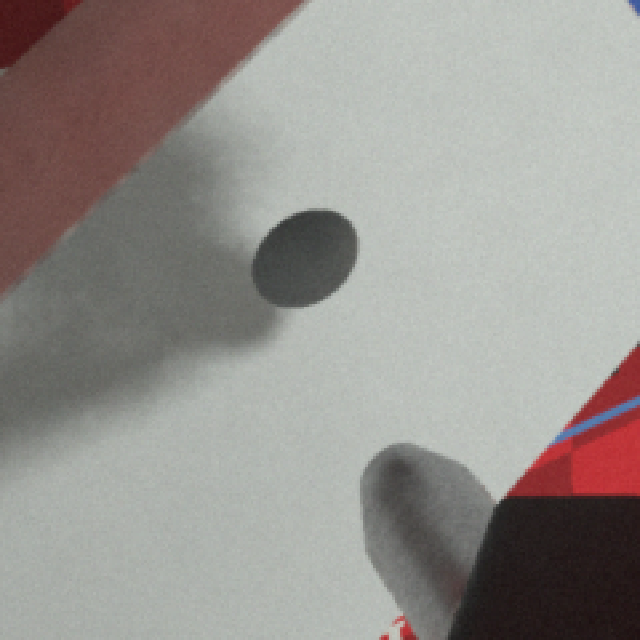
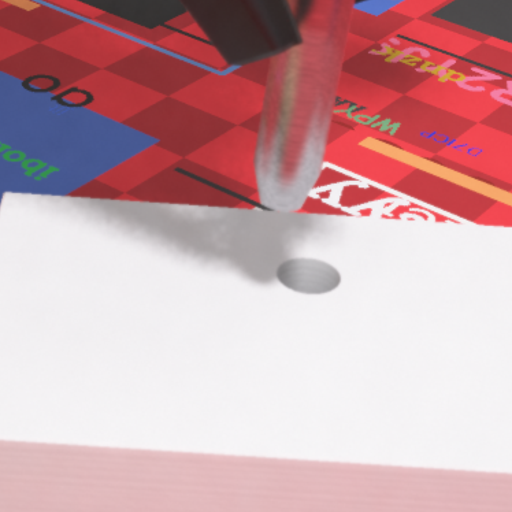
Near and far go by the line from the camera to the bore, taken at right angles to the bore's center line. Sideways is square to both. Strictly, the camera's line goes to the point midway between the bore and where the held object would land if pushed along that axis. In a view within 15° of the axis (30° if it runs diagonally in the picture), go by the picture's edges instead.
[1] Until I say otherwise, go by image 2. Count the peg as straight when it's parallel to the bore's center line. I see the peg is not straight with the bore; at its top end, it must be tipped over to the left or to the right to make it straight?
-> It must be tipped to the left.

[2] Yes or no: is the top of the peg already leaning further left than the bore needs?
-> no

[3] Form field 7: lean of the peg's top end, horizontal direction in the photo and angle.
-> Right, 4°

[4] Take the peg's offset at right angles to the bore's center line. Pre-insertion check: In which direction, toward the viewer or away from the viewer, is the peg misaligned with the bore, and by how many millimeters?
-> Toward the viewer, 11 mm

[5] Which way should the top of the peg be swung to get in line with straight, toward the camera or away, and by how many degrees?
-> Toward the camera, 6°

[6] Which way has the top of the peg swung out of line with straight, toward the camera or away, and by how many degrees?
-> Away from the camera, 6°

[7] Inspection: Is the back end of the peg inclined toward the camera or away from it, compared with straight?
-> The back end is inclined 6° away from the camera.

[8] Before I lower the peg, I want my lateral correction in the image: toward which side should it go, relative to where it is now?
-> The right.
